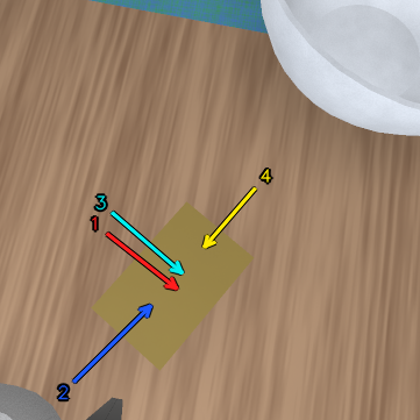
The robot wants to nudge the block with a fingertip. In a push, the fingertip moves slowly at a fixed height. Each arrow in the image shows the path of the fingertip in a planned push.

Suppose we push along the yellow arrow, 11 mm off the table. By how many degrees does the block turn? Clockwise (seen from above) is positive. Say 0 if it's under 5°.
0
